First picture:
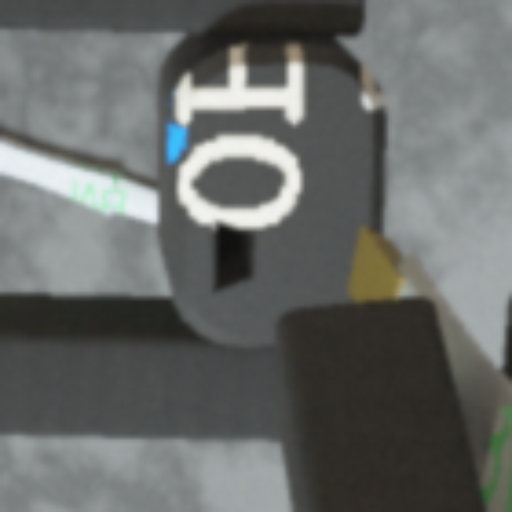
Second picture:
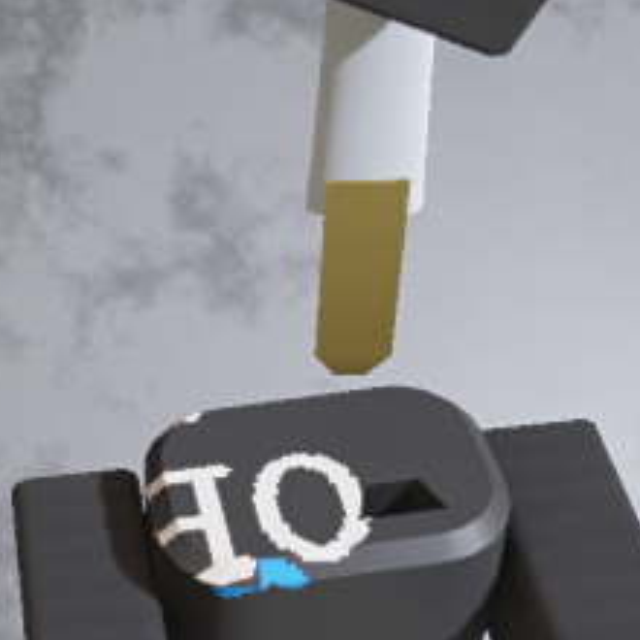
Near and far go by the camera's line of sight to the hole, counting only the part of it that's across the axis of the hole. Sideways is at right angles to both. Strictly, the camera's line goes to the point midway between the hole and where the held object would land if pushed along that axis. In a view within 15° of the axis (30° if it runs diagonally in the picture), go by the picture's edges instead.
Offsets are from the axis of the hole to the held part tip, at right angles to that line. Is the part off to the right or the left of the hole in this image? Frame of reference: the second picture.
The left
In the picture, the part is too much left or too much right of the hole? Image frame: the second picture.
Too much left
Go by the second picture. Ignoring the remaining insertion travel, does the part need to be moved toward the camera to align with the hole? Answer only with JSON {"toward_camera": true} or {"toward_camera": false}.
{"toward_camera": true}
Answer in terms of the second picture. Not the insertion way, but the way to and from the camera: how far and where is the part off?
9.4 mm too far from the camera
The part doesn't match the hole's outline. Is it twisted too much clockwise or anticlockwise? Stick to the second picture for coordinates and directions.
clockwise
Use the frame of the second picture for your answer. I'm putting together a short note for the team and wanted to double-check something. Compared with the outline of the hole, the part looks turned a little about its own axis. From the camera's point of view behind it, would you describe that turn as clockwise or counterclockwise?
Clockwise
